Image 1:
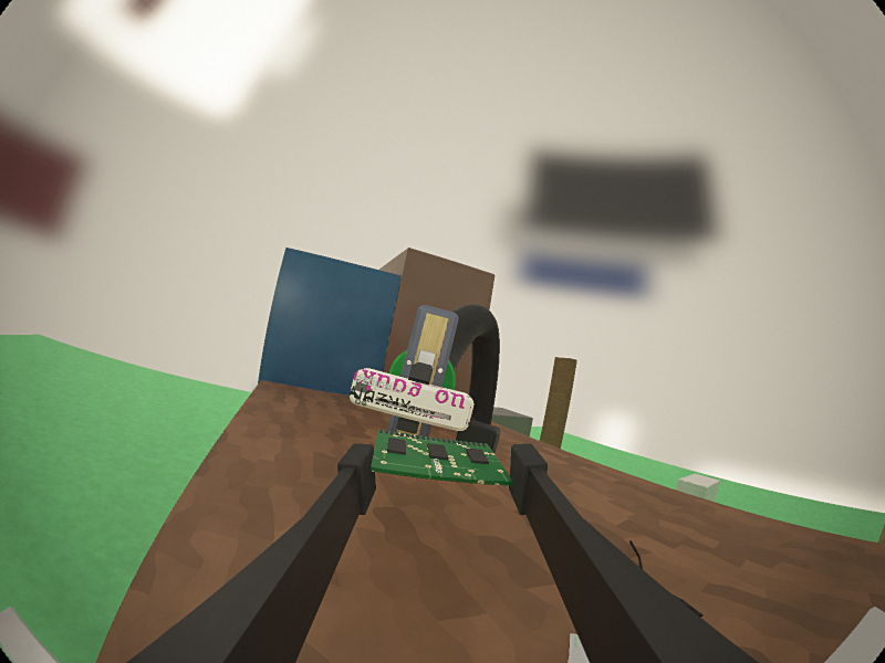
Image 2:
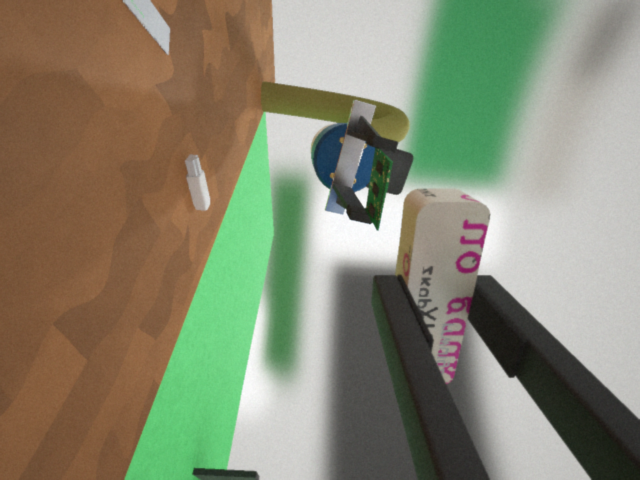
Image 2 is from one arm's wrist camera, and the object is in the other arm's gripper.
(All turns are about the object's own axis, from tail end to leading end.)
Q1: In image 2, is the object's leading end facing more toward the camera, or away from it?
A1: toward

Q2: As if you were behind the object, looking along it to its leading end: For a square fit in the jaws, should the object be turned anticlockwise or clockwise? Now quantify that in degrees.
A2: 10° anticlockwise

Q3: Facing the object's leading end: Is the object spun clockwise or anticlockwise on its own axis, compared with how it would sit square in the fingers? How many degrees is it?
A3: 10° anticlockwise
